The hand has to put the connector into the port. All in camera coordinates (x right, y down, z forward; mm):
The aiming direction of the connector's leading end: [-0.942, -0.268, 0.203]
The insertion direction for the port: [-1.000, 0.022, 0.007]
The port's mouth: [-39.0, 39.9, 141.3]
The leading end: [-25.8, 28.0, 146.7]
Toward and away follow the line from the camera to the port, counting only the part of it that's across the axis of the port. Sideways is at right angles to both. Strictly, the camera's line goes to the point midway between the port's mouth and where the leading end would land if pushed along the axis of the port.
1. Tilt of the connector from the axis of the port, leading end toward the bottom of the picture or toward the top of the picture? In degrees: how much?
up, 19°

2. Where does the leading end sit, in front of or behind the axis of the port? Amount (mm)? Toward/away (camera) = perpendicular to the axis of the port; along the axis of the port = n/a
behind, 3 mm

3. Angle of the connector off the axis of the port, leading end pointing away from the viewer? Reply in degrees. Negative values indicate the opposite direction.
8

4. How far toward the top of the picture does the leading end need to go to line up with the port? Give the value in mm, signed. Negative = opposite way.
-13
